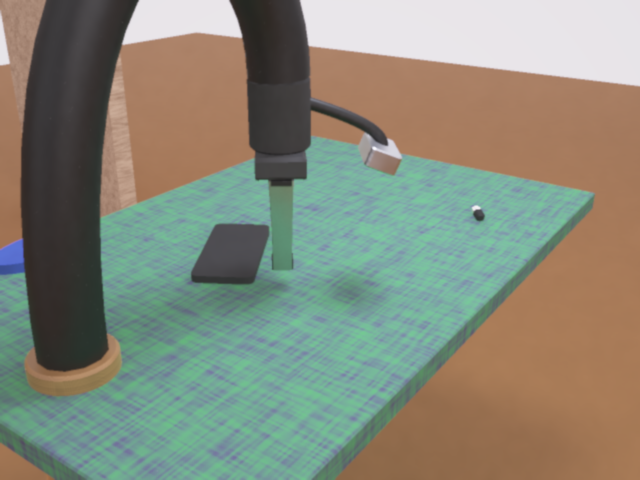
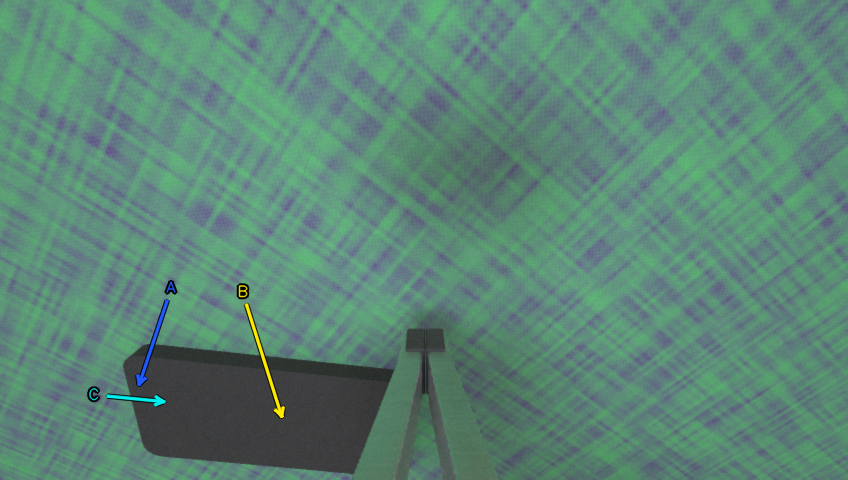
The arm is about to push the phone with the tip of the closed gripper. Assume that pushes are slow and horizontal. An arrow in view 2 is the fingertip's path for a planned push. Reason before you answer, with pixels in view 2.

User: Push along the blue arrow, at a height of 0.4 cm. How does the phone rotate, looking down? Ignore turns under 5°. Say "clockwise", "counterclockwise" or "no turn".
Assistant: Center of mass: [280, 415]
Path: [167, 300] to [139, 384]
Looking along the push, its line passes 8.0 cm right of the center of mass.
Pushing on the right turns it counterclockwise.
Answer: counterclockwise
